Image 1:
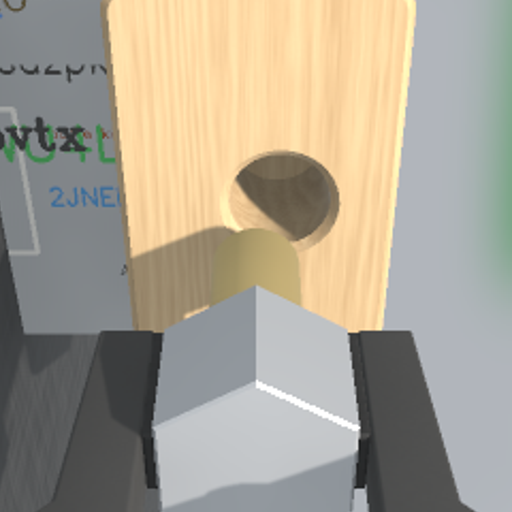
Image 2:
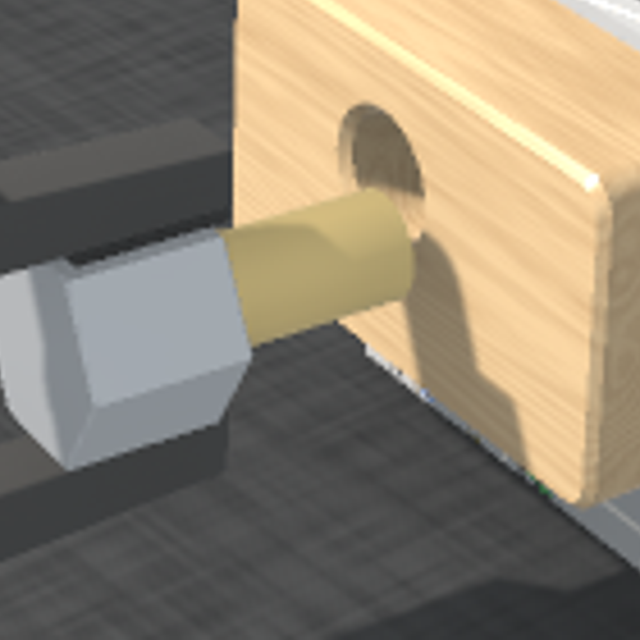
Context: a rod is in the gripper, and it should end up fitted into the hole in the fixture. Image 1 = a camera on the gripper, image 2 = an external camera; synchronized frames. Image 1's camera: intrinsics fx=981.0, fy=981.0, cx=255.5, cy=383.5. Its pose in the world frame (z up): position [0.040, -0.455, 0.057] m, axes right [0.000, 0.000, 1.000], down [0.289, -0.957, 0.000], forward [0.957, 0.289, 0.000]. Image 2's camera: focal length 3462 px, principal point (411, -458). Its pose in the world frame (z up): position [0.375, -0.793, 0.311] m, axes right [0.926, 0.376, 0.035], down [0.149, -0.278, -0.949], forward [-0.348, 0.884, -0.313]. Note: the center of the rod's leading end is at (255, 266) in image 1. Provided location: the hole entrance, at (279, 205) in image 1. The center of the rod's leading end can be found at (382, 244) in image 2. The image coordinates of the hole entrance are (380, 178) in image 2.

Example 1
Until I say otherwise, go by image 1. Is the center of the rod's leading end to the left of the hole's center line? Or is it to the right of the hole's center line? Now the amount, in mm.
4.7 mm left
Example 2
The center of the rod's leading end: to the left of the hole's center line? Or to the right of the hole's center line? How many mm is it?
4.7 mm left
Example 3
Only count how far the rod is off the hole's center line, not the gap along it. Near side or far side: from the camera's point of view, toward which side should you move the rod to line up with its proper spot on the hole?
Near side
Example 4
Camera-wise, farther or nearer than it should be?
Farther
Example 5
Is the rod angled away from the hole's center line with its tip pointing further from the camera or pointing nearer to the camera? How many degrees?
2.0 degrees further
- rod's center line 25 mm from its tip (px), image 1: (255, 345)
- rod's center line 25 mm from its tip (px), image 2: (233, 289)
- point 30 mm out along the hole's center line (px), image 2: (208, 232)
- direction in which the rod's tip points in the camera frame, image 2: [0.83, -0.14, 0.53]
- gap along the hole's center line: 6.2 mm
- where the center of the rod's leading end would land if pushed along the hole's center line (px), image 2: (417, 233)
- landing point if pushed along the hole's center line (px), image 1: (255, 248)
